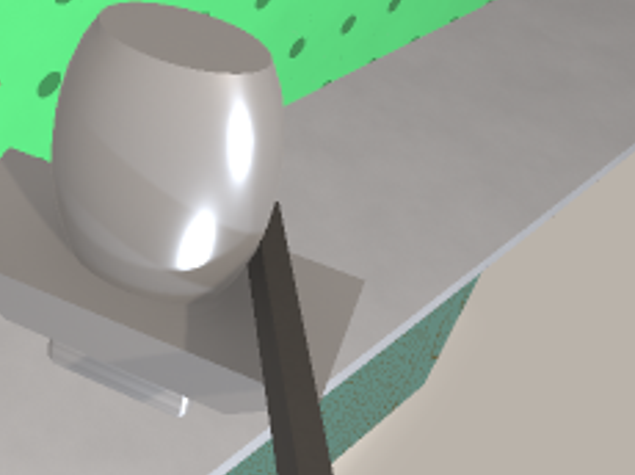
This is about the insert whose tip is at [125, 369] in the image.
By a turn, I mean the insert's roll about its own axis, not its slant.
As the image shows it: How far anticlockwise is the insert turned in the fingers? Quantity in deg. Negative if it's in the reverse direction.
-22.6
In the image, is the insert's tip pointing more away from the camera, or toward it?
away
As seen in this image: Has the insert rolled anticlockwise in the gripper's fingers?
no
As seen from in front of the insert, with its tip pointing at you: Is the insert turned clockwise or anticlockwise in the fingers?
anticlockwise
